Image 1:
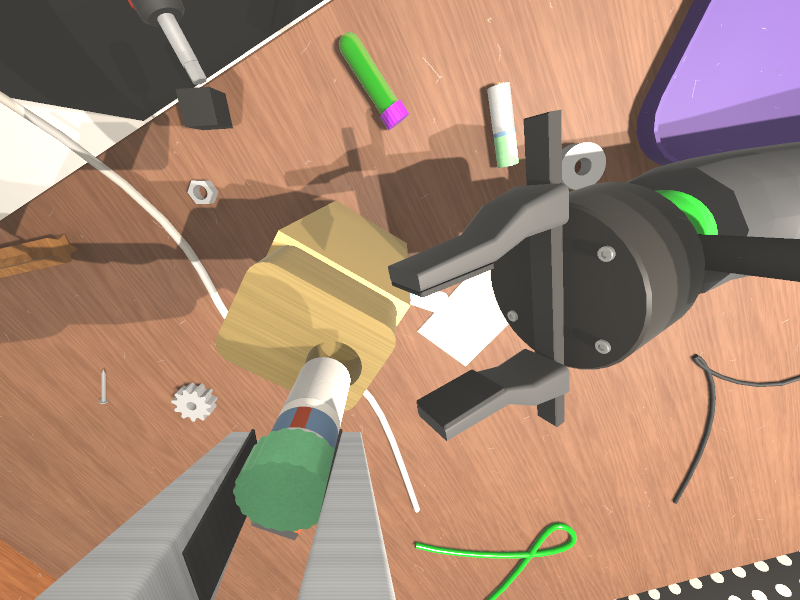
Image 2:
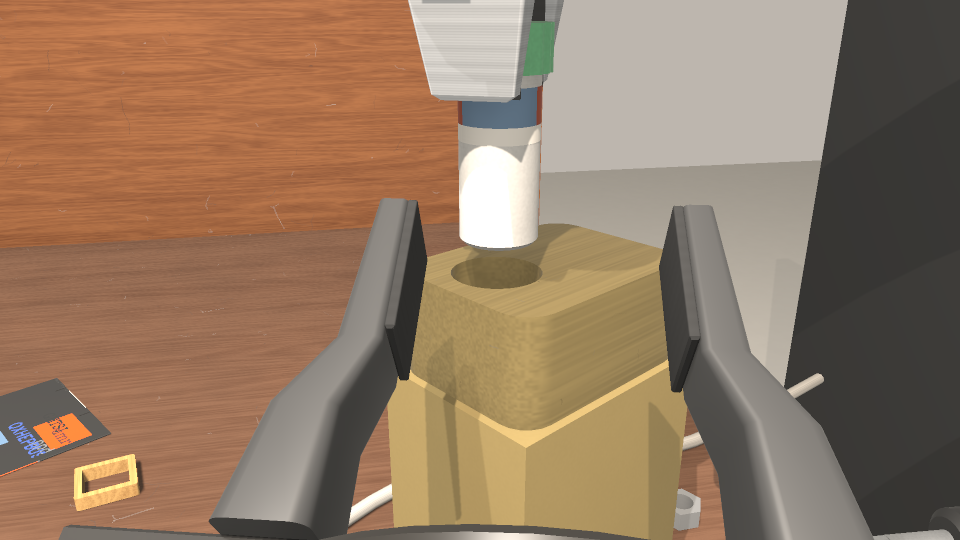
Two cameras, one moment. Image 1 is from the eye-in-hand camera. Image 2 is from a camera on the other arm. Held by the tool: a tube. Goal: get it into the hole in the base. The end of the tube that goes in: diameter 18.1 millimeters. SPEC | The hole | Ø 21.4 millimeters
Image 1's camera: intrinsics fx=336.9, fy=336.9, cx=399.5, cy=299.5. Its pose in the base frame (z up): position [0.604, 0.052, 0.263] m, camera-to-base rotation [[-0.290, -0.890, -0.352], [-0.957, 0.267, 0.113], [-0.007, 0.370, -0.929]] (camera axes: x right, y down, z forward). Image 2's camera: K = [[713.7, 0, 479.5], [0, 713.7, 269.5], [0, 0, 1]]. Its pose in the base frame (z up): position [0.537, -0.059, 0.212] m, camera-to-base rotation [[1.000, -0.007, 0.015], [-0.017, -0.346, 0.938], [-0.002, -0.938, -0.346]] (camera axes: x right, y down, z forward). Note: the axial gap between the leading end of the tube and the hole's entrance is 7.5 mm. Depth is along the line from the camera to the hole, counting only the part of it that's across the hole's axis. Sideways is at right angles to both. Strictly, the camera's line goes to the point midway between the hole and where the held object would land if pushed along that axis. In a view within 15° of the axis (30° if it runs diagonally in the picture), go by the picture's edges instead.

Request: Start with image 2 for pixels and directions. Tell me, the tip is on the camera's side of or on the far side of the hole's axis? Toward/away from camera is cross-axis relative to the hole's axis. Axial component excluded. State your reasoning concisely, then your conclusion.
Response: Image 2: tip at (498, 239), hole at (496, 271)
Image 1: tip at (325, 377), hole at (333, 366)
Let g be the gap along the axis, d the offset away from image 2's camera, and s the offset to the right in image 2
s ≈ 0.4 mm
In image 2 it looks 7.5 mm out along the axis: 0.94 g + 0.35 d = 7.5
In image 1 it looks -1.4 mm across the axis (right is positive): -0.82 d - 0.57 s = -1.4
Solving: g = 7.4 mm, d = 1.4 mm
=> far side

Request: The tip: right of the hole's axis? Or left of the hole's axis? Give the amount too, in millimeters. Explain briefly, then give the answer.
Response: Tip at (498, 239), hole at (496, 271)
Gap along the axis ≈ 7.5 mm
Pushed straight in, it lands at (498, 269)
Its miss has a component of 1.9 px right
Scale that way ≈ 4.27 px/mm
Offset = 1.9 / 4.27 = 0.4 mm
=> 0.4 mm right

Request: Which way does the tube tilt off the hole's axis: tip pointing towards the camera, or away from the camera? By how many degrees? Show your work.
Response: If it were straight, the tube would be seen about 72° from end-on
It's seen about 72° from end-on
Its rear end leans 72 - 72 = 0°
=> 0°
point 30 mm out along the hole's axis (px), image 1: (314, 421)
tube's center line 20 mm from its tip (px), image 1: (312, 415)
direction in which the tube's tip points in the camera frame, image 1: [0.00, -0.37, 0.93]
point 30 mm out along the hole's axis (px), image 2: (497, 143)
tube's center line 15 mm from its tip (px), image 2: (499, 175)
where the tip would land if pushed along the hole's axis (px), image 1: (329, 365)

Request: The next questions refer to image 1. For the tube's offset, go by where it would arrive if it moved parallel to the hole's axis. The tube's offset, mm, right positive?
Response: -1.4 mm
